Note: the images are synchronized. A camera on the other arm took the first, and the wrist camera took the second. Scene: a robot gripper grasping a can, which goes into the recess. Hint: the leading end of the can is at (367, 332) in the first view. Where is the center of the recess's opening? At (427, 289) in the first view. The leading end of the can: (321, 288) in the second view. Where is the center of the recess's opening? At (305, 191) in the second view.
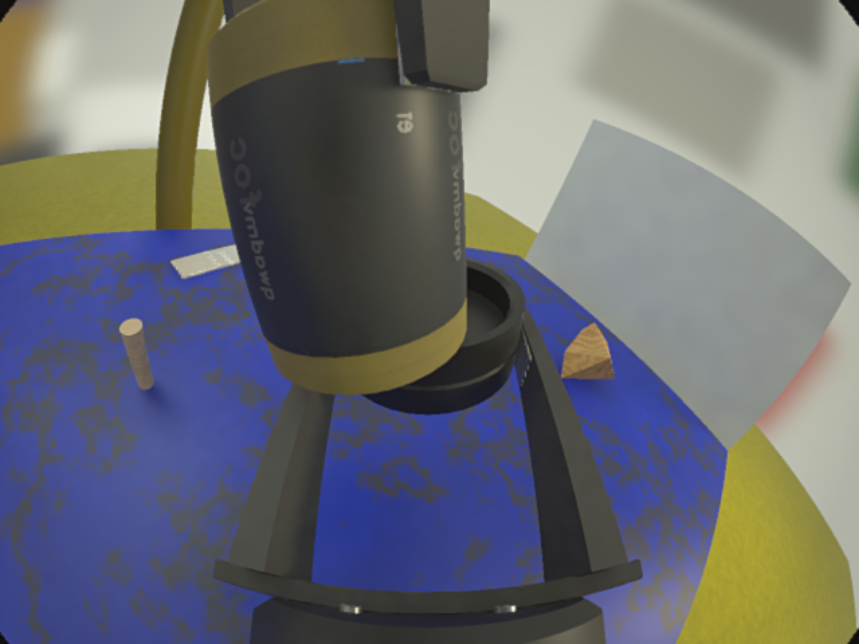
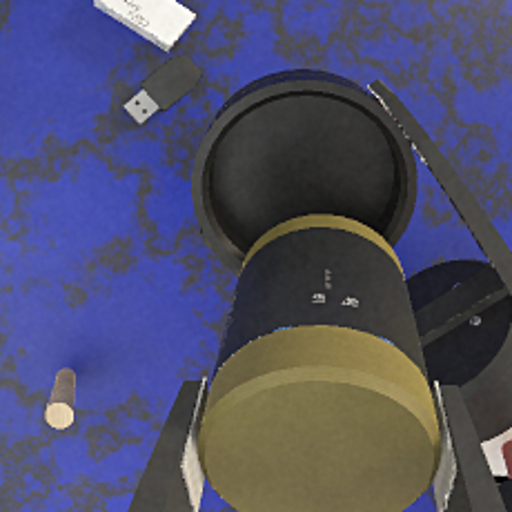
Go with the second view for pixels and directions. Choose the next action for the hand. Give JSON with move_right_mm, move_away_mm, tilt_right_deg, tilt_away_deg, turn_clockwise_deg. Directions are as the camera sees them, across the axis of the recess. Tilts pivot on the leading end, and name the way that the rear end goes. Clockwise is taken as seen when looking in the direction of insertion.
{"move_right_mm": -0.5, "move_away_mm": -34.7, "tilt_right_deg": 5, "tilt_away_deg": 1, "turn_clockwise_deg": 0}
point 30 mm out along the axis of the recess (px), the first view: (427, 208)
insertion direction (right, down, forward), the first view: [0.00, 0.82, 0.57]
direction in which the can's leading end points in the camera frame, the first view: [0.06, 0.85, 0.53]
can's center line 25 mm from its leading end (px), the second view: (321, 329)
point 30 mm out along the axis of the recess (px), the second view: (311, 229)
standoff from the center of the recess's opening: 2.2 mm
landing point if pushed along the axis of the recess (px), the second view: (321, 285)
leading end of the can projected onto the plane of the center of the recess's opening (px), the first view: (368, 338)
